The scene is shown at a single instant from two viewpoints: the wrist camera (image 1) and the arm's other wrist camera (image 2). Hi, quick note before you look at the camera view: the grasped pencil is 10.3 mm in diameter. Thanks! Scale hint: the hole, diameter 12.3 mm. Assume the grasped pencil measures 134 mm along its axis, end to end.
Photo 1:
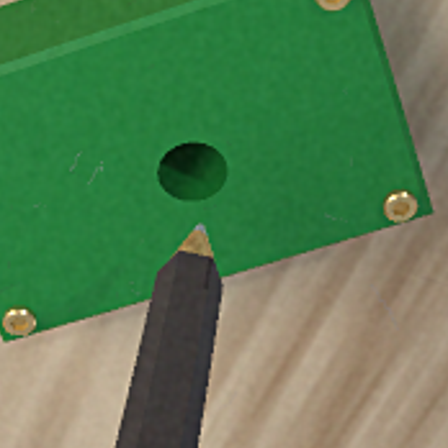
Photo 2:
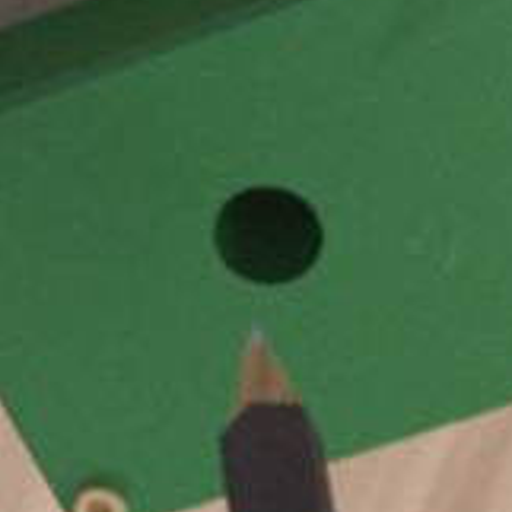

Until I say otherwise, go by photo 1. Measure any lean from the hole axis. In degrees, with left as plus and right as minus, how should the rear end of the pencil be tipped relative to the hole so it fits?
-8°
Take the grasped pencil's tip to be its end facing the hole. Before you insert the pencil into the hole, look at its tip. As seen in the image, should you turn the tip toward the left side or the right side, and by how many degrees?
The left side, 8 degrees
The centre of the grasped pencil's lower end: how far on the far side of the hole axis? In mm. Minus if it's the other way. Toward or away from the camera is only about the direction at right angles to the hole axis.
-1
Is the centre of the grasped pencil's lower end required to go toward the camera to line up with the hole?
no
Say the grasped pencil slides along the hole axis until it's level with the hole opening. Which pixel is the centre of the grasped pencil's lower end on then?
(194, 164)
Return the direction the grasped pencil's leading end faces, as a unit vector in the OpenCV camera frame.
[0.14, -0.43, 0.89]
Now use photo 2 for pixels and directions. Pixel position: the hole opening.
(268, 236)
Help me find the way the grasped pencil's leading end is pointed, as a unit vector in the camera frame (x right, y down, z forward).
[-0.16, -0.65, 0.74]
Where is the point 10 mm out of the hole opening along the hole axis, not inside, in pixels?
(262, 278)
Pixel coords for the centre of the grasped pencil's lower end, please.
(255, 331)
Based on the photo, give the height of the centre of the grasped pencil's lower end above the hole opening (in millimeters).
19 mm
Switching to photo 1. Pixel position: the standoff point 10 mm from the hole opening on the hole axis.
(196, 203)
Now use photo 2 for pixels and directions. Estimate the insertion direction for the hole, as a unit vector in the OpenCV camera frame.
[-0.01, -0.55, 0.83]
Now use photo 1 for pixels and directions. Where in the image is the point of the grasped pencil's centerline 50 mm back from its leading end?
(167, 394)
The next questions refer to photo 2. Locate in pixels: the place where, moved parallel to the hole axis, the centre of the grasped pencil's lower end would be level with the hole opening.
(267, 248)
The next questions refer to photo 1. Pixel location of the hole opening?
(192, 172)
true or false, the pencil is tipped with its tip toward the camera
false
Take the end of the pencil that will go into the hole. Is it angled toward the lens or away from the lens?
Away from the lens
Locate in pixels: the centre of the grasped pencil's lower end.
(200, 226)
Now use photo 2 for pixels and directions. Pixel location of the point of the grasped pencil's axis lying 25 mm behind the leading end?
(277, 486)
